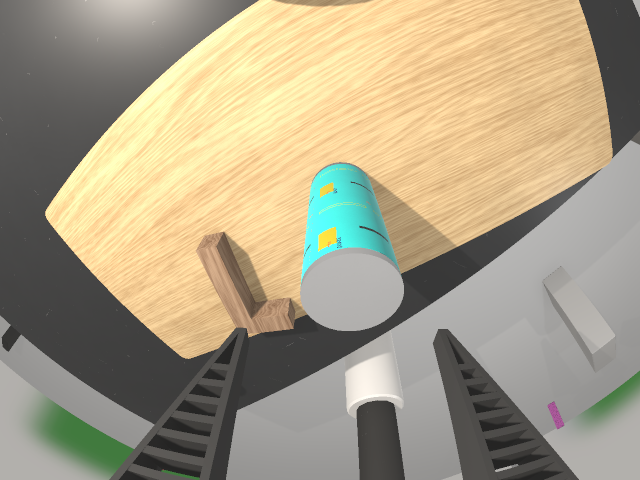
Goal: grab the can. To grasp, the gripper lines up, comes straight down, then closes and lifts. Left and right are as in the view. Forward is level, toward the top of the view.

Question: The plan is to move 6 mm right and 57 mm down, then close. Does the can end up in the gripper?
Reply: Yes

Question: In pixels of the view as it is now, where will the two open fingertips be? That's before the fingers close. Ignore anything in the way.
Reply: (278, 256) and (417, 258)
